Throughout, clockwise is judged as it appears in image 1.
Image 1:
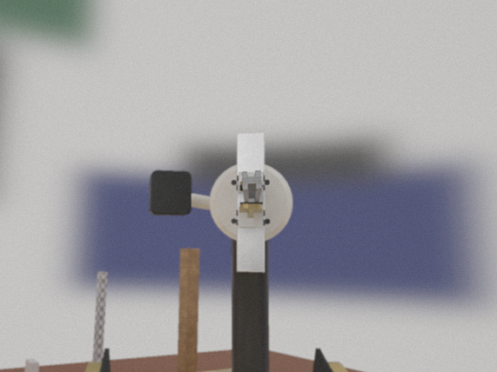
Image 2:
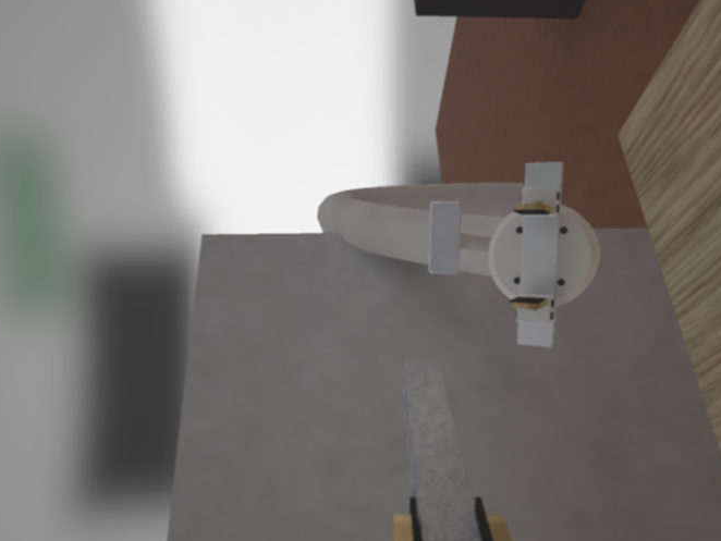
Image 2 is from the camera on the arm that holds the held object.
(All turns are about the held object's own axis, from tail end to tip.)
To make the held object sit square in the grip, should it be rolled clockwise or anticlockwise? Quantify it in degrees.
4° clockwise
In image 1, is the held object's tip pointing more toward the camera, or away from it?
toward
